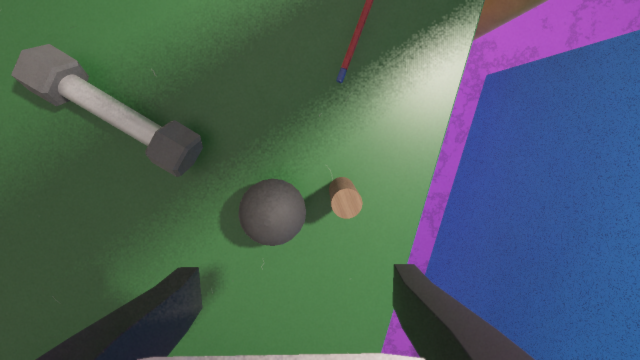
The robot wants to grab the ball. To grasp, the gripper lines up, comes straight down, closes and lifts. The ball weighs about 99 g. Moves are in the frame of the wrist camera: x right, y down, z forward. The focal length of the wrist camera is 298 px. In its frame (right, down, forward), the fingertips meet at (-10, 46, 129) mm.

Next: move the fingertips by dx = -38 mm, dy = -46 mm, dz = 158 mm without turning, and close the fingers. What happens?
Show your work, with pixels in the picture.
Open fingertips: (227, 180) and (313, 179)
Their height above the table: 47 mm
Way in: clear.
The fingers overlap it by 9 mm from their tips.
They meet a corner or a slope.
That's too steep for friction to hold.
Answer: It slips out as the fingers close.

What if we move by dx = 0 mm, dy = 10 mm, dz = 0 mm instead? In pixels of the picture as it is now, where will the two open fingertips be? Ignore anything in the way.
(200, 310) and (392, 307)

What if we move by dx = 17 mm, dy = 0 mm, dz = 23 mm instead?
(251, 271) and (414, 269)

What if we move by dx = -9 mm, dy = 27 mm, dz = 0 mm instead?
(180, 351) and (372, 348)

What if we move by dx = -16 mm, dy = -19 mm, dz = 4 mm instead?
(168, 241) and (355, 238)
